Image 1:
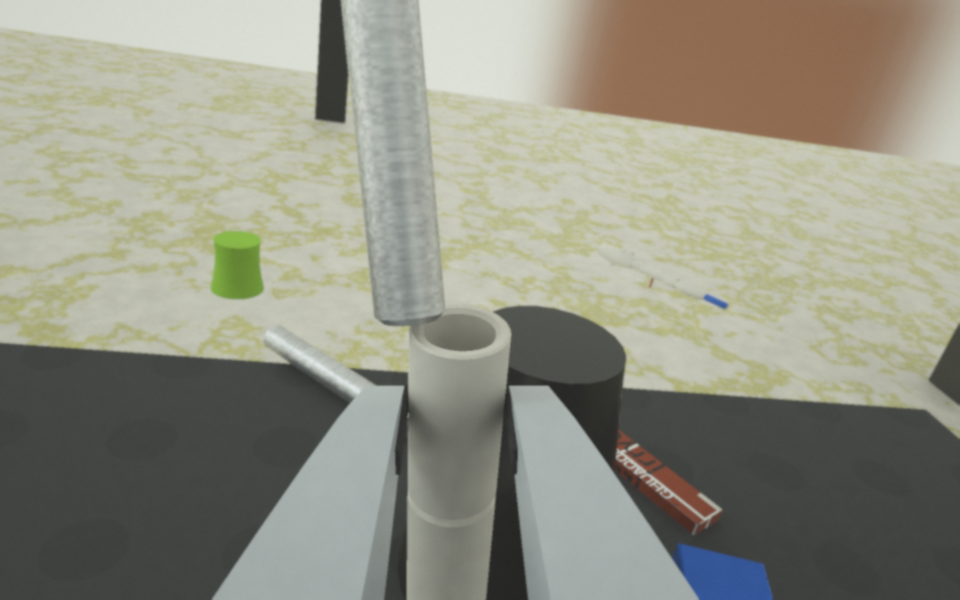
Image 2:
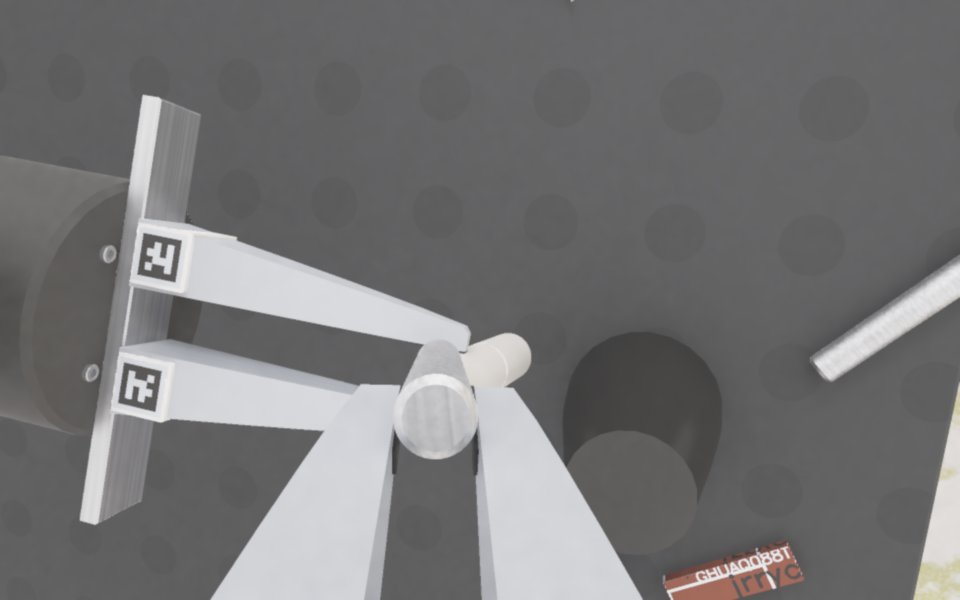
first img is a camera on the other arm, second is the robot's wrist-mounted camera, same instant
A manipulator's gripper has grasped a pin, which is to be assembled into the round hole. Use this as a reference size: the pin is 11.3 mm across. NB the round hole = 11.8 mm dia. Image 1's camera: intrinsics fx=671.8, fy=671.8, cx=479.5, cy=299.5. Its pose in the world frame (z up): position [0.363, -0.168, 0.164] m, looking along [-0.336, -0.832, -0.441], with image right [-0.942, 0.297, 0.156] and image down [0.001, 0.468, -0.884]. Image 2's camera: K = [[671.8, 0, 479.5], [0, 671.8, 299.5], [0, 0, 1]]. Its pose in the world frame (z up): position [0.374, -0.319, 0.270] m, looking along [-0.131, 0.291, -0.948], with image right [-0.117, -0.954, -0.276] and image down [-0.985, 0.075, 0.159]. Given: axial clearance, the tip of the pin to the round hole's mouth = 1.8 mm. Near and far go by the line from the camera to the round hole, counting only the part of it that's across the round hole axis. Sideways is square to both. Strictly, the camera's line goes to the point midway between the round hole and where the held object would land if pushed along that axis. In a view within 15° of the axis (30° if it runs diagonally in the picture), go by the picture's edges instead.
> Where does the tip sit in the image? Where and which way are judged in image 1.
[410, 320]
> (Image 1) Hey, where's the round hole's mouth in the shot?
[460, 328]
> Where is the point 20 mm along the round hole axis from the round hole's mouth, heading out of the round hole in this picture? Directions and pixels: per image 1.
[466, 212]
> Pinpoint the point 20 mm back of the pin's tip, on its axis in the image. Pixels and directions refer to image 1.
[398, 192]
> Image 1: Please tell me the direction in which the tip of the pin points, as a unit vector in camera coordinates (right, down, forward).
[0.08, 0.98, 0.17]
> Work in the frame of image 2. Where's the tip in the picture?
[439, 361]
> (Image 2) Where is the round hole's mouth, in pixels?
[440, 390]
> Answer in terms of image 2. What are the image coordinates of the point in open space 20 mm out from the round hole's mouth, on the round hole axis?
[408, 406]
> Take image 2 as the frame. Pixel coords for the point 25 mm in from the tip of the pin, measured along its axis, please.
[438, 371]
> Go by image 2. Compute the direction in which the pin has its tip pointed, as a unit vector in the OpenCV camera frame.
[-0.06, 0.00, 1.00]
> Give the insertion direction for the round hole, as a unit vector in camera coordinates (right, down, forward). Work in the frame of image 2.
[0.30, -0.05, 0.95]
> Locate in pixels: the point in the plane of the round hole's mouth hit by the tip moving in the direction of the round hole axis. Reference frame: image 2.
[441, 360]
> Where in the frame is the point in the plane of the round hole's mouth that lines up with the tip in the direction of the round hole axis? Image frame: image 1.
[410, 330]
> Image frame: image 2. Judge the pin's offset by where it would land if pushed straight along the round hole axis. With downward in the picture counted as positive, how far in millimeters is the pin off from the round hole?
-7 mm
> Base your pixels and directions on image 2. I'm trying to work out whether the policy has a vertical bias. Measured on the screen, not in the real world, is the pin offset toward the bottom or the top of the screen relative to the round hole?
Top
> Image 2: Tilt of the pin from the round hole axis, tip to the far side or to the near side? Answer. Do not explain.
Far side
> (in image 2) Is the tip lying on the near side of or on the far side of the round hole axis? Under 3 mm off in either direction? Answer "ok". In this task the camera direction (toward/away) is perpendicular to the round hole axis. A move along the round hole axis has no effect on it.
Near side
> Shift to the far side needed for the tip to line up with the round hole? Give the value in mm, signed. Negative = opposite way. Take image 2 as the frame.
4
